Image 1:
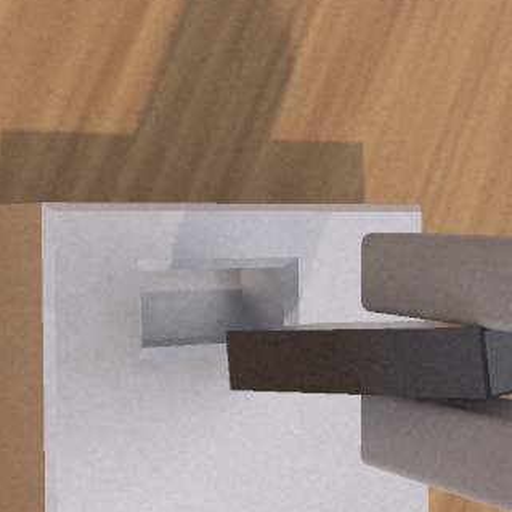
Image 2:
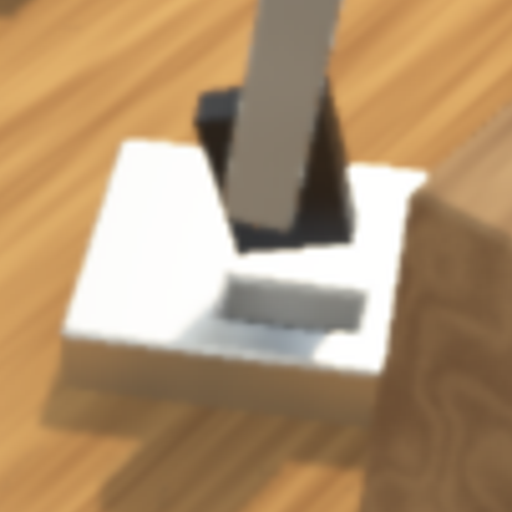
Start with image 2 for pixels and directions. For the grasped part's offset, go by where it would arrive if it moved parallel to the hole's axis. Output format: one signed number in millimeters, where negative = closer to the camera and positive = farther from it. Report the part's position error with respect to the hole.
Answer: 4.5

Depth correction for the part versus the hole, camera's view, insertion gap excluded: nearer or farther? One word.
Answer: nearer

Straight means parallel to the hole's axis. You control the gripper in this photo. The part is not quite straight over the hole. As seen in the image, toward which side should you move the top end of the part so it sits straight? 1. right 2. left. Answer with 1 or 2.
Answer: 1

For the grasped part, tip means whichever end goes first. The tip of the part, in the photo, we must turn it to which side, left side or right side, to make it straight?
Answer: left

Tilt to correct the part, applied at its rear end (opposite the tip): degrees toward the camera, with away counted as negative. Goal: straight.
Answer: -3°
